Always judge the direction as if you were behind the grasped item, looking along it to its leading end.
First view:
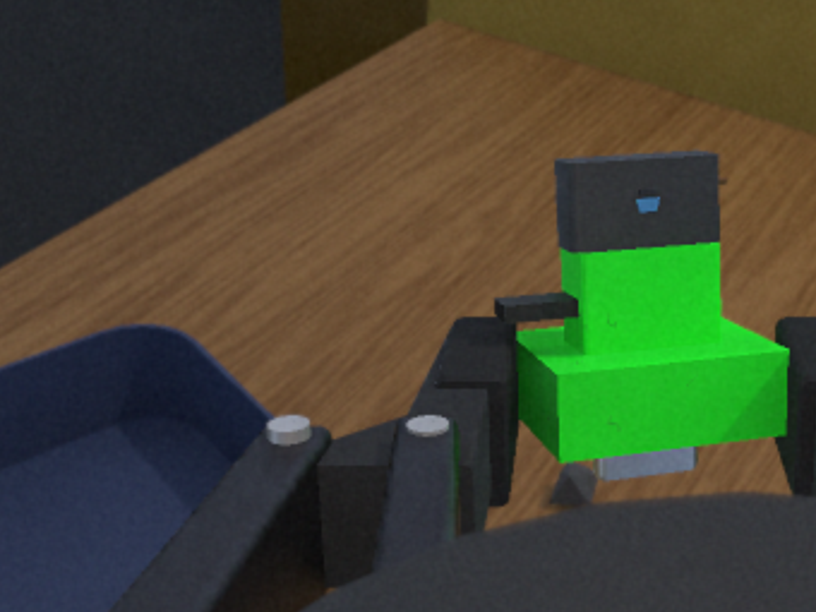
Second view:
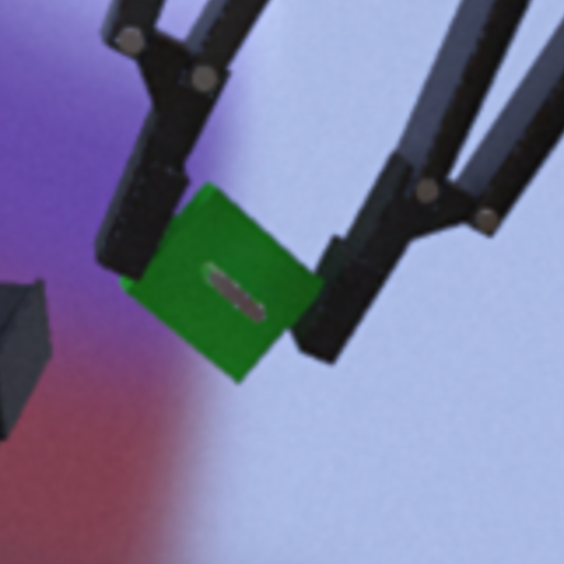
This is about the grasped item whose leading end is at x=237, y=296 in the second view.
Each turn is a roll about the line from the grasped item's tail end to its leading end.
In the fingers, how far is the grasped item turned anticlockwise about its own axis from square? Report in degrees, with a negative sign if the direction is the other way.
16
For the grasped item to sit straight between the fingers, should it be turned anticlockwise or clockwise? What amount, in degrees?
clockwise, 16°
